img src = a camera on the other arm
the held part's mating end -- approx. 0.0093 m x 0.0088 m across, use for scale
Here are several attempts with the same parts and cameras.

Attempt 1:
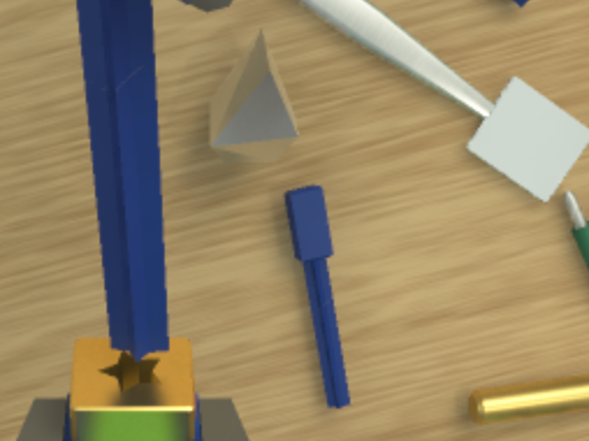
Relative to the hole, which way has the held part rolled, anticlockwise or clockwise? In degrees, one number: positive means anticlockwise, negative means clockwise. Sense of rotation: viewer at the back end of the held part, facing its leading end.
10
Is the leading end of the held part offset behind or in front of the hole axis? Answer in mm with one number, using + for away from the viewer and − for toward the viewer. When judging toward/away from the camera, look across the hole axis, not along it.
0.6
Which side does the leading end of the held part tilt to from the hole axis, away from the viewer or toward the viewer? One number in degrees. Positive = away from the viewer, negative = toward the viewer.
0
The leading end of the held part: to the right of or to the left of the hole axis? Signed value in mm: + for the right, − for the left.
1.3
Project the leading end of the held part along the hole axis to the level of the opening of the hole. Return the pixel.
(141, 368)

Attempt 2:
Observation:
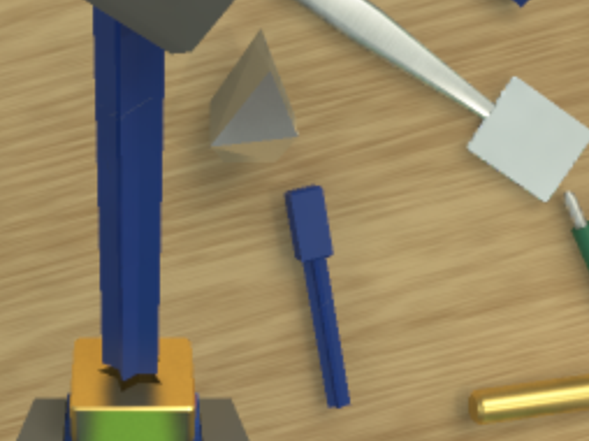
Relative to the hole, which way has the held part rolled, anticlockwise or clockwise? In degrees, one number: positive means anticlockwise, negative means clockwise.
0
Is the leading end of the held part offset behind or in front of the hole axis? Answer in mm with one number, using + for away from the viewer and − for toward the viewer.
0.0
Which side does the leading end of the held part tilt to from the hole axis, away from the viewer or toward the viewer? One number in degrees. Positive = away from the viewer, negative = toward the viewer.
0
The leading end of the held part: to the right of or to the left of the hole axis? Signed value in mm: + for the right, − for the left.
0.0
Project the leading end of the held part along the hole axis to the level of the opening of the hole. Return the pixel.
(132, 370)

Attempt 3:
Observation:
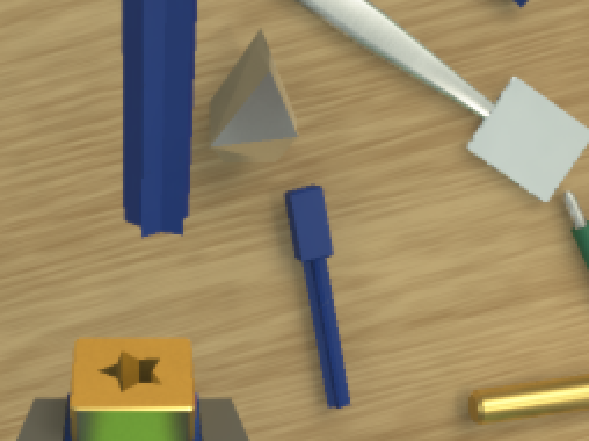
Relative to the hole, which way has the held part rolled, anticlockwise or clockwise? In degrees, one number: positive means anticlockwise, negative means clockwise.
-10
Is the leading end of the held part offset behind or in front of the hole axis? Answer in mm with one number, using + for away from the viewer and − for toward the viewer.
-1.9
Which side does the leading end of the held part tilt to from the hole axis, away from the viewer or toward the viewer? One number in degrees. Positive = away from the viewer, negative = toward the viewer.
-2
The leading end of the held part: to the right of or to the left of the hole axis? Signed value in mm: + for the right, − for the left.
3.5
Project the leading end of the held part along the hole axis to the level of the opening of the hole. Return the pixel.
(154, 378)

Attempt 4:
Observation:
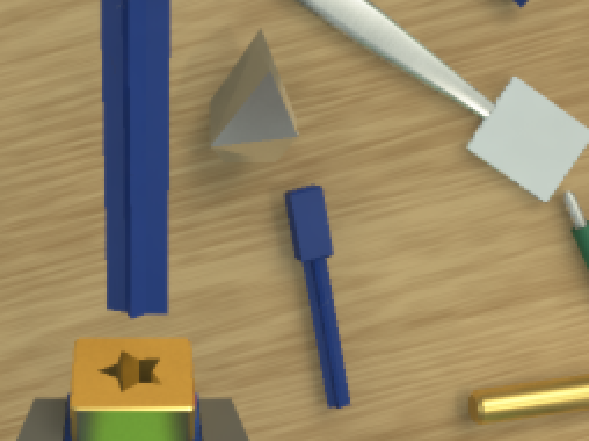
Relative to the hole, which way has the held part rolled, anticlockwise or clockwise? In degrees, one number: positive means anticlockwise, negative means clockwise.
4
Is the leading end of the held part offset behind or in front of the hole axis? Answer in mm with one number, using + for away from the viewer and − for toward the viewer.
-1.6
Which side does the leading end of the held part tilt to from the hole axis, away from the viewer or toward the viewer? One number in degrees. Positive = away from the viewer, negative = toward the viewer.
-15
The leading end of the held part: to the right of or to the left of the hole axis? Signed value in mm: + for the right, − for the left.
1.0
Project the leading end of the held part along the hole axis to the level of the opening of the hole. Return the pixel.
(139, 377)

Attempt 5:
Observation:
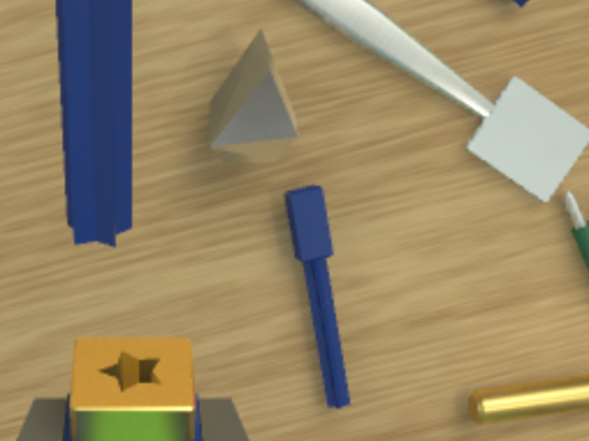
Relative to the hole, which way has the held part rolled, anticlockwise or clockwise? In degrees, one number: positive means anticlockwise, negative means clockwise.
-24
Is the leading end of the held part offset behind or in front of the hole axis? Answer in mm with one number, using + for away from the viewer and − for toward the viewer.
-2.2
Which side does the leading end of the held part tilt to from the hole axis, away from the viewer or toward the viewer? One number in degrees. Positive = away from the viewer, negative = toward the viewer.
0
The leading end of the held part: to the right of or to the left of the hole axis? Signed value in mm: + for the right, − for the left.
-4.9
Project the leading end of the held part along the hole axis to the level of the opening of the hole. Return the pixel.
(102, 379)

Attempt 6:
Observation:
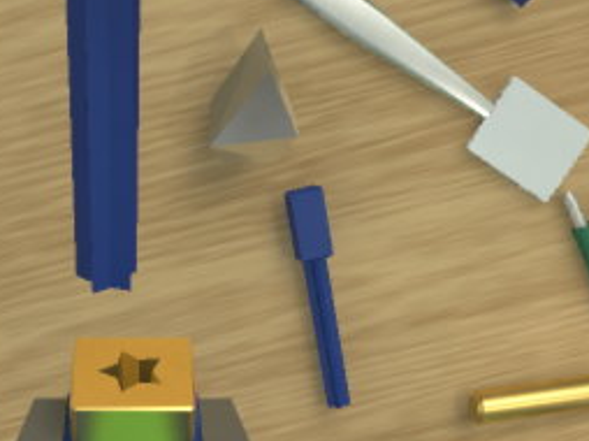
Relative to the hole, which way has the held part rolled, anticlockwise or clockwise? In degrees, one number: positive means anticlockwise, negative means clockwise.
-9
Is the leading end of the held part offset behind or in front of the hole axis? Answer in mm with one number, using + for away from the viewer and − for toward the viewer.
1.4
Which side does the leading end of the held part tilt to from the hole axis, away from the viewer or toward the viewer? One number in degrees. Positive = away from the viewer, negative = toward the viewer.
0
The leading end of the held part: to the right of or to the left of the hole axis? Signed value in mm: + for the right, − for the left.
-3.7
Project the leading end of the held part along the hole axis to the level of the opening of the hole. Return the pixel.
(109, 365)

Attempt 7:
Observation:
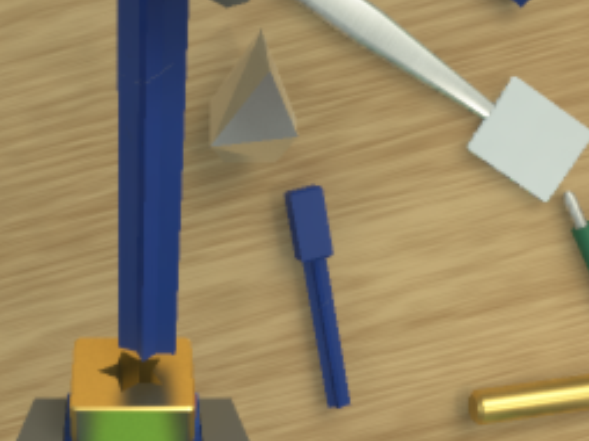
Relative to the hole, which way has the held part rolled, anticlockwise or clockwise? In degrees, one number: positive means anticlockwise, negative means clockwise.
5
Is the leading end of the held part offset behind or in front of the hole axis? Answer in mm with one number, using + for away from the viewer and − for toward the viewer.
2.2
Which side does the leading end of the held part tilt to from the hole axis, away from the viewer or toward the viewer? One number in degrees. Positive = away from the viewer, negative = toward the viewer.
-6
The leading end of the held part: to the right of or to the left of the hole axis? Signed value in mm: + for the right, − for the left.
2.6
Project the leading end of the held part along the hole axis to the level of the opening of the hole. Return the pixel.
(148, 362)
